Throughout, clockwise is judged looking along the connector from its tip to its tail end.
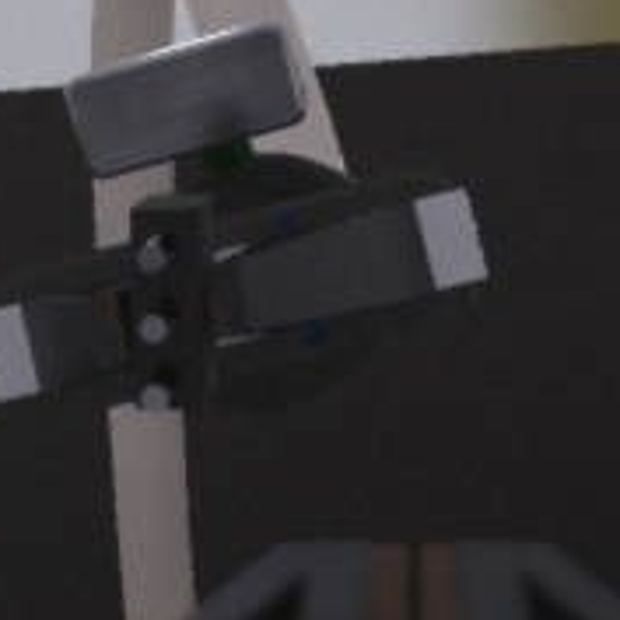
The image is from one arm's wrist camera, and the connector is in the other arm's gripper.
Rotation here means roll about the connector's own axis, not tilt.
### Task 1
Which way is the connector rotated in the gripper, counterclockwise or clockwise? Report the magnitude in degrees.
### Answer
clockwise, 13.8 degrees
